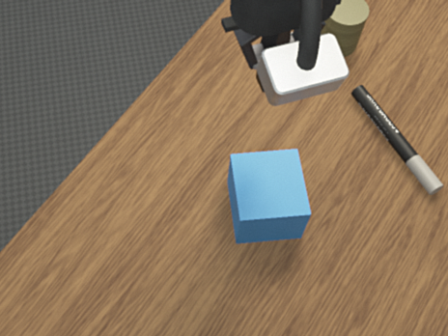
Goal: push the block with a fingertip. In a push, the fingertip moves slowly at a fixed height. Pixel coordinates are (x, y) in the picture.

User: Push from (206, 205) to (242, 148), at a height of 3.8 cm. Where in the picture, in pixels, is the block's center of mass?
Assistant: (266, 196)

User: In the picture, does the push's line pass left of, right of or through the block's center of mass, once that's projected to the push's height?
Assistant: Left of it

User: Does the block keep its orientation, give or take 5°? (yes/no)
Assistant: no
